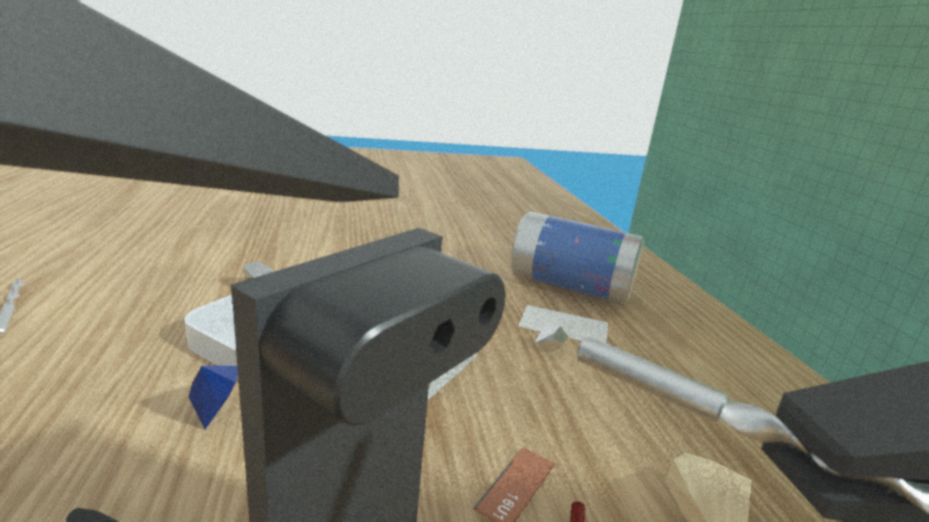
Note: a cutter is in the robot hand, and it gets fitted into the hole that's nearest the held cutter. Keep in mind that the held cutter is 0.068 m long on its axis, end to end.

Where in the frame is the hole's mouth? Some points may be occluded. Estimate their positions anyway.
[487, 311]
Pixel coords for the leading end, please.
[581, 347]
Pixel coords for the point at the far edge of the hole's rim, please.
[493, 313]
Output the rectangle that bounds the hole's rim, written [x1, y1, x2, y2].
[478, 297, 496, 325]
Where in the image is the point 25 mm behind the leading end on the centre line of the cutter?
[693, 396]
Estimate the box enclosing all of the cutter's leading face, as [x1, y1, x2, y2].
[576, 337, 586, 357]
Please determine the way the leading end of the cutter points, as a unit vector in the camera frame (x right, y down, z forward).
[-0.79, -0.31, 0.53]
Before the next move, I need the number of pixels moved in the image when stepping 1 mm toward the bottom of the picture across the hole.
4.0
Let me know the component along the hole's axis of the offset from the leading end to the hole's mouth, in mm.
24.9
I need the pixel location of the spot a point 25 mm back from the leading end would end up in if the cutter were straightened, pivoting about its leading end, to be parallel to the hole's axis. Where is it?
[693, 396]
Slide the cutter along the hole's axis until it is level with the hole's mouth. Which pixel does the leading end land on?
[492, 308]
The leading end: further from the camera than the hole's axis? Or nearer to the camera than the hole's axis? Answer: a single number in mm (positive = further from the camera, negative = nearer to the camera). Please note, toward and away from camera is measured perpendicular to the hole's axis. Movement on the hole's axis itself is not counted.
1.7
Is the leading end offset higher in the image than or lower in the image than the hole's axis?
higher
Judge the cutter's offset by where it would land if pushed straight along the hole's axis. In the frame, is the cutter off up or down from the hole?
up
